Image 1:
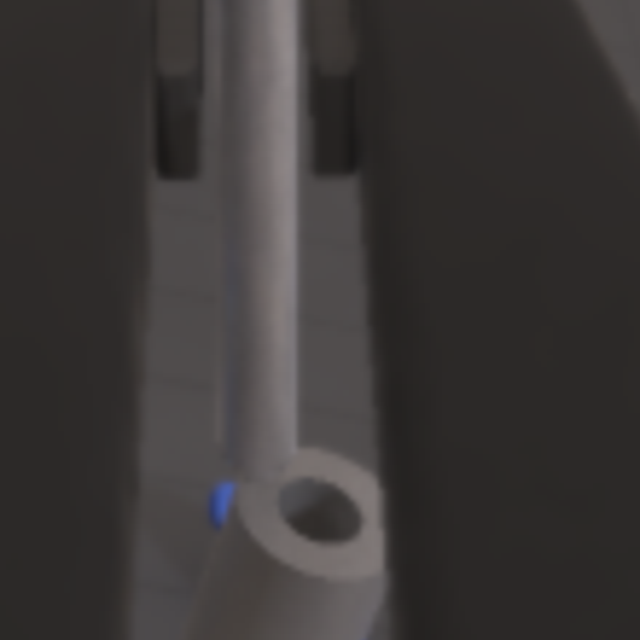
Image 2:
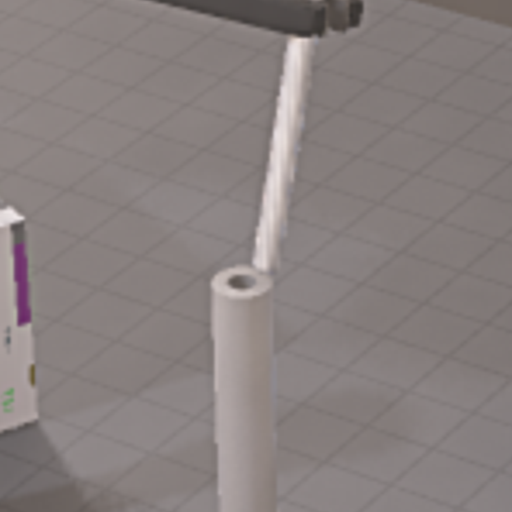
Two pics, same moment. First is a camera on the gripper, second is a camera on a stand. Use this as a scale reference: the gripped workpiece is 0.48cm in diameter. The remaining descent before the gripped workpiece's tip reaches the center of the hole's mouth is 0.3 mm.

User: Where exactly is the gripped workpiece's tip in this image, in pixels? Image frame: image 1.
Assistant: (258, 469)
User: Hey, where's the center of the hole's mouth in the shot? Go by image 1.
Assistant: (320, 511)
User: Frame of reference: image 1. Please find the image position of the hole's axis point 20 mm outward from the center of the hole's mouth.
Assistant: (417, 250)
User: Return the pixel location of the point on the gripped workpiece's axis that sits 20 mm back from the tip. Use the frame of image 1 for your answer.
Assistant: (256, 197)
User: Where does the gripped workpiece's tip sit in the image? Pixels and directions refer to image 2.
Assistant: (264, 274)
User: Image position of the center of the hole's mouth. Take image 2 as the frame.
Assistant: (242, 282)
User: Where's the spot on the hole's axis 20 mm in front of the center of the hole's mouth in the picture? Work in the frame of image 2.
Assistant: (239, 183)
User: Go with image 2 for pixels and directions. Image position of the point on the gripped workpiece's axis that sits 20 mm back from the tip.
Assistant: (281, 167)
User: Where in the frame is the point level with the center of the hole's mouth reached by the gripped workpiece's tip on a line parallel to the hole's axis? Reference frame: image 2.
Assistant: (264, 275)
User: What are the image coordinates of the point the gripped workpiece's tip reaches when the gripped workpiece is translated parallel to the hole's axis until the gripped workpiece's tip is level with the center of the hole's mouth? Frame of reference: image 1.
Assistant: (257, 473)
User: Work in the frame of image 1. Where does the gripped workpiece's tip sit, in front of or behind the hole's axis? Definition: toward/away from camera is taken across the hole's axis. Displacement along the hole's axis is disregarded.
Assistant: behind
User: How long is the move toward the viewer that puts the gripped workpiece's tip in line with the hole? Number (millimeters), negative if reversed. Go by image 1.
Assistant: 1.0
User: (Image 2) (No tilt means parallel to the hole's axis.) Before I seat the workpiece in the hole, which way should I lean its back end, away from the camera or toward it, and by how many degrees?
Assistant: Toward the camera, by 13 degrees.
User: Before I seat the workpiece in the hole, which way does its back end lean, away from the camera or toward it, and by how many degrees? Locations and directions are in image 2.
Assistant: Away from the camera, by 13 degrees.
